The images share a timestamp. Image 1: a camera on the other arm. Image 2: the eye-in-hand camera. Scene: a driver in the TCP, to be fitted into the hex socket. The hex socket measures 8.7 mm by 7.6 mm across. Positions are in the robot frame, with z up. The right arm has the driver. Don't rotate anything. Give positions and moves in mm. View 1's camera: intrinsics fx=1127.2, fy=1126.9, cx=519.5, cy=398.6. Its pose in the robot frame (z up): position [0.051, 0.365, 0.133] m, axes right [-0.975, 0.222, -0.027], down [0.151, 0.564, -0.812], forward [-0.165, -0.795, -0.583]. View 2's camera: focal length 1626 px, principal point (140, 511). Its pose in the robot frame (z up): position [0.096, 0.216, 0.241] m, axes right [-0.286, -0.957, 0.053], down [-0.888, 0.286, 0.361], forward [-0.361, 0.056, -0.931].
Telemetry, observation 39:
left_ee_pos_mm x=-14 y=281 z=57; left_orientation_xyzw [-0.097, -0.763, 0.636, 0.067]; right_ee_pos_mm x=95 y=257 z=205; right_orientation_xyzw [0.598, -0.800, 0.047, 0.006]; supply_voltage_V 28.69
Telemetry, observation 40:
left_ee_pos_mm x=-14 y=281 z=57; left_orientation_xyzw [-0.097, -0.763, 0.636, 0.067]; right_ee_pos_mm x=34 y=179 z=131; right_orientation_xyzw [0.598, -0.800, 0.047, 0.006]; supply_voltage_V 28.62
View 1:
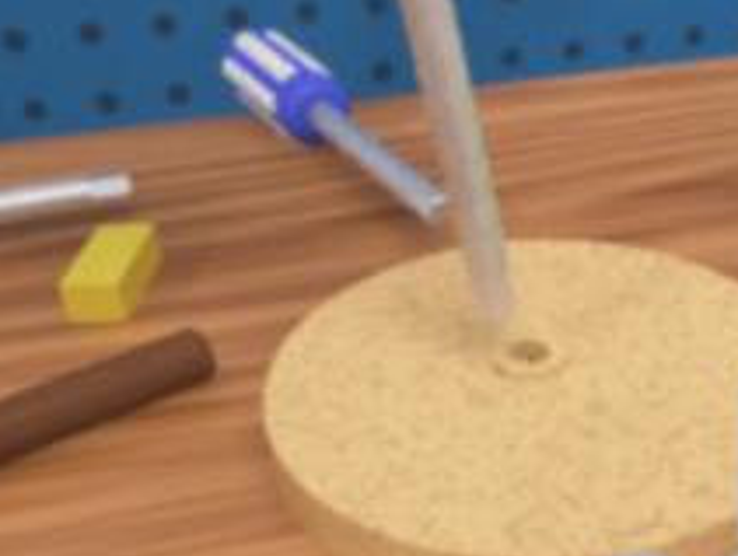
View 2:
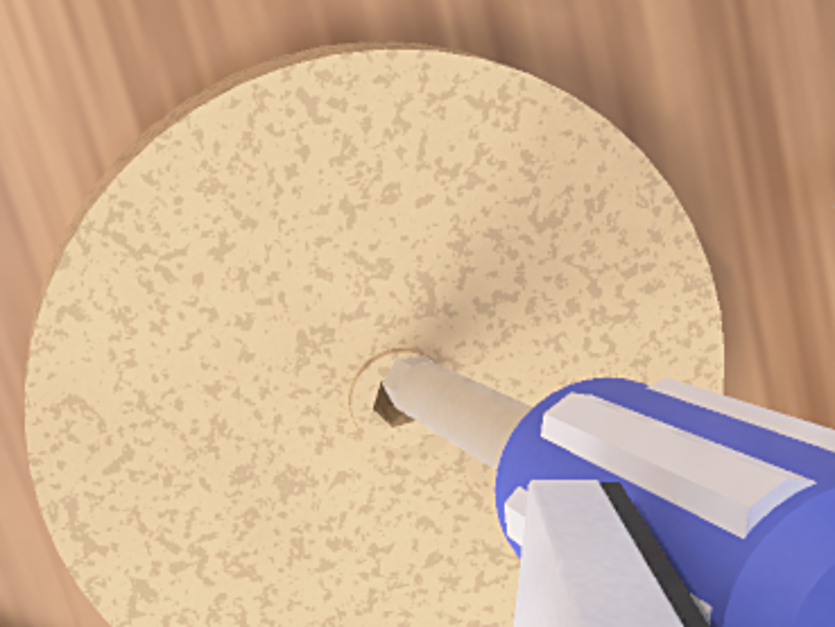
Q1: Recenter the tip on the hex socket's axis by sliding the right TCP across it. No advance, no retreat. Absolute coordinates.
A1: x=29 y=180 z=131

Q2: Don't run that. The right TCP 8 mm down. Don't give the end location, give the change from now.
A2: x=0 y=0 z=-8
